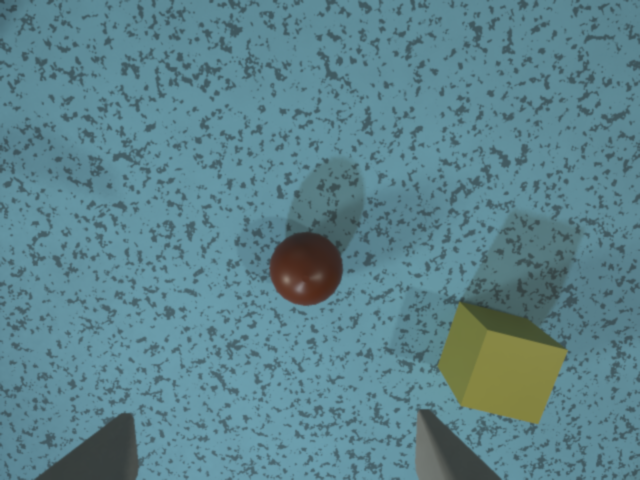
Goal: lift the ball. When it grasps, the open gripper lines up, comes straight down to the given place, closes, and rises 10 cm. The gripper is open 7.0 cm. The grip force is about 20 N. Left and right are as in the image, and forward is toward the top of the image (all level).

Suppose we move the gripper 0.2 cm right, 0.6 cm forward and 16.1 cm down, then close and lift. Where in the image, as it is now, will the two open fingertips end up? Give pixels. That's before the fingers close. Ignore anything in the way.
(245, 262) and (360, 261)

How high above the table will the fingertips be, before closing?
2.8 cm

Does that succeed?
Yes

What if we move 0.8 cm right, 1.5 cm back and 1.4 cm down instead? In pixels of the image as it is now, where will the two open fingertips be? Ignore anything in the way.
(189, 456) and (431, 452)

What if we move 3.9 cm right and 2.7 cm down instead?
(296, 385) and (520, 382)

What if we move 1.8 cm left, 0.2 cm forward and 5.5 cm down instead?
(146, 342) and (333, 340)

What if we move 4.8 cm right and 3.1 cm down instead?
(324, 378) and (540, 375)

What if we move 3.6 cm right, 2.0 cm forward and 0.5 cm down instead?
(280, 360) and (555, 356)

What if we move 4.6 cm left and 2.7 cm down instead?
(21, 387) and (248, 384)
